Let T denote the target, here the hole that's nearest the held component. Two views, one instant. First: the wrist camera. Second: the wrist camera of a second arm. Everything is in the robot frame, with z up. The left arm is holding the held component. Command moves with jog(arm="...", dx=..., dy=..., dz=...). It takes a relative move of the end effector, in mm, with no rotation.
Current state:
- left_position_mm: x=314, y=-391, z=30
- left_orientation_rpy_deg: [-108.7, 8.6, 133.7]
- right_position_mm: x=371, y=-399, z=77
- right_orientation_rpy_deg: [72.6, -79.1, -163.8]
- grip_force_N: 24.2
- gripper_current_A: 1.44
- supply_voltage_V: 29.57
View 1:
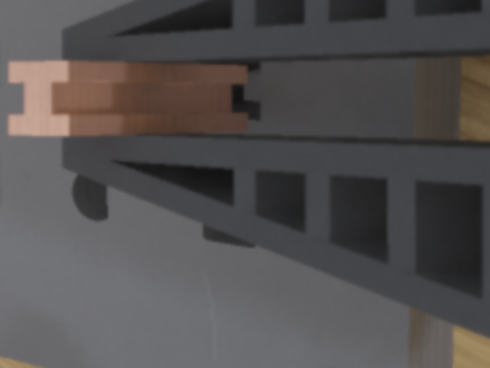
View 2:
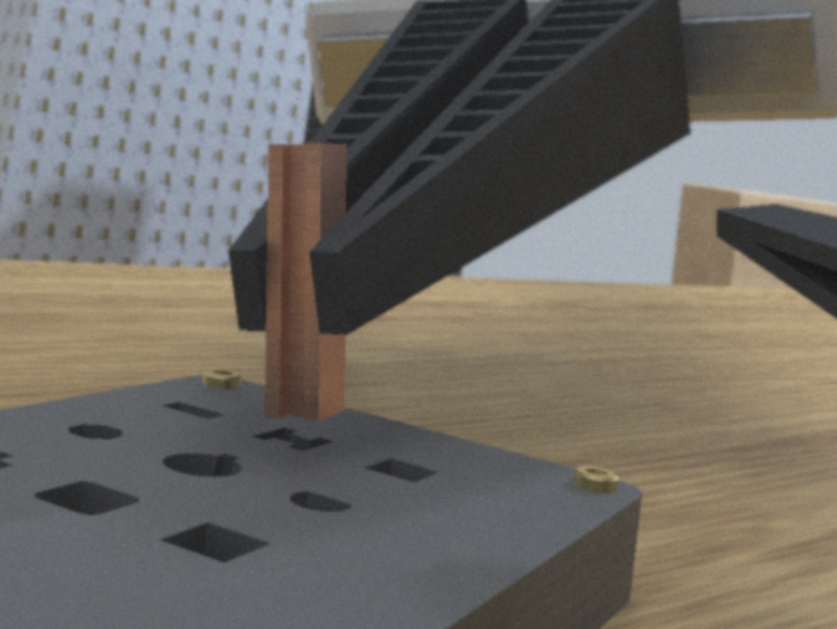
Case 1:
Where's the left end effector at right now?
x=314, y=-391, z=30

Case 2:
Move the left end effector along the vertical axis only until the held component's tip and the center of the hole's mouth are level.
jog(arm="left", dx=0, dy=0, dz=-3)
